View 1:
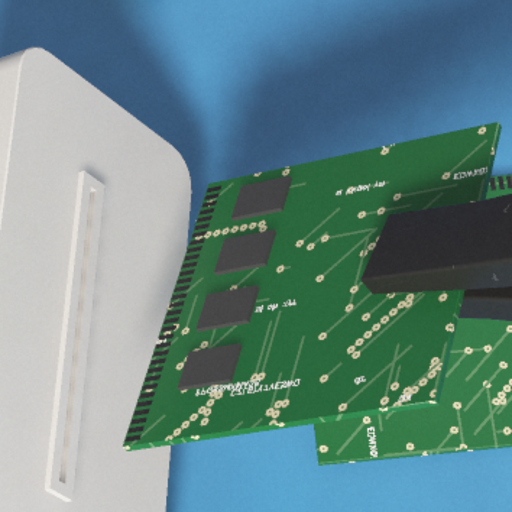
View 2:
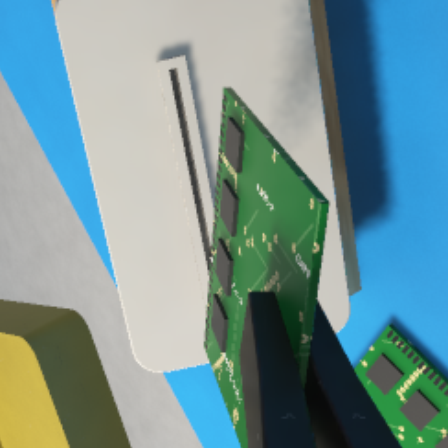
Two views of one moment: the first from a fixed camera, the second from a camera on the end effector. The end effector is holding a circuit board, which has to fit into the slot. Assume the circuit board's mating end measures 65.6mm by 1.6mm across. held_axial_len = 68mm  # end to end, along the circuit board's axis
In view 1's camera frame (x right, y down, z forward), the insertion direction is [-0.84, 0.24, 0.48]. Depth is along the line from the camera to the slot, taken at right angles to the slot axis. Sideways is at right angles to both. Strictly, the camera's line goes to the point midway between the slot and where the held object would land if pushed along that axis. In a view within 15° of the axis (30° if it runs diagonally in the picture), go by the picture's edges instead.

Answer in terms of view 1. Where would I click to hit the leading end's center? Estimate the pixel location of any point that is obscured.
[168, 311]

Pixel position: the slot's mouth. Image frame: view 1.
[78, 330]

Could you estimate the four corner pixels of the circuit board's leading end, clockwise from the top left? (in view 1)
[206, 188], [210, 193], [127, 446], [123, 441]

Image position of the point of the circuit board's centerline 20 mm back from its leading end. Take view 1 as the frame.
[252, 296]

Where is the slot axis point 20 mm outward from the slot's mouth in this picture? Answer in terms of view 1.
[158, 308]

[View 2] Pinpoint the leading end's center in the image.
[216, 224]

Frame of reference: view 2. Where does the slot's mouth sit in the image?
[196, 194]

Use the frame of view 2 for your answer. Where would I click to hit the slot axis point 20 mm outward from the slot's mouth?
[210, 220]

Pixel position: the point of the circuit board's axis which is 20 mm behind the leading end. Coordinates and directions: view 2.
[235, 261]

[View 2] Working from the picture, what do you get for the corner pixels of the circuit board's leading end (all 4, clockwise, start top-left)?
[222, 91], [230, 91], [210, 341], [204, 341]

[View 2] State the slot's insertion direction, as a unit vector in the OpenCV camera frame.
[-0.01, -0.35, 0.94]

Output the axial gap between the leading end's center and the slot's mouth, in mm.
21.8

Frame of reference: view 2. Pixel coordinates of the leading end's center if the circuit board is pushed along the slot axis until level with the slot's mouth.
[201, 195]

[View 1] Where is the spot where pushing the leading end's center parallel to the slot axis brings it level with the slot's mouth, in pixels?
[81, 335]

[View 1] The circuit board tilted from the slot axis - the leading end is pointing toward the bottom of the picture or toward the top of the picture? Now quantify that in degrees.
4° up

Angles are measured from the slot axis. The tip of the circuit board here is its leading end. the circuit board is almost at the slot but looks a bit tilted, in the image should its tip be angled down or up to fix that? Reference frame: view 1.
its tip should be angled down.

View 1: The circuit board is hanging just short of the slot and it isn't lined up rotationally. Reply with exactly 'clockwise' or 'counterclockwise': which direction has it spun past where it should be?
clockwise

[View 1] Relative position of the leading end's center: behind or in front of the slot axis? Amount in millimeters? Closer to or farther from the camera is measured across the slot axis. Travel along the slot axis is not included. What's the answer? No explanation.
0.5 mm behind

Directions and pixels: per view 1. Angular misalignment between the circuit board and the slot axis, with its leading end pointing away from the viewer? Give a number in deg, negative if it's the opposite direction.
1

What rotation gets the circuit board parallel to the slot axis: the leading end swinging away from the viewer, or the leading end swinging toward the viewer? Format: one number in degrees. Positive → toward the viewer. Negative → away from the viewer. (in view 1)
1

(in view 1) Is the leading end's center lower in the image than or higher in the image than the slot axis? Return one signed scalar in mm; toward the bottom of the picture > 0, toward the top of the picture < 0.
1.1

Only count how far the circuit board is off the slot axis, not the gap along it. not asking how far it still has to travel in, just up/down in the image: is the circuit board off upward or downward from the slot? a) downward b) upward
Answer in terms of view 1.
a

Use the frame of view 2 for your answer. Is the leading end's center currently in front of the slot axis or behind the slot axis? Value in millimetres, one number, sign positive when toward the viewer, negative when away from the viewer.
-0.9

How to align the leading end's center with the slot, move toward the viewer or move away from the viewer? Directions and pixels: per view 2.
Toward
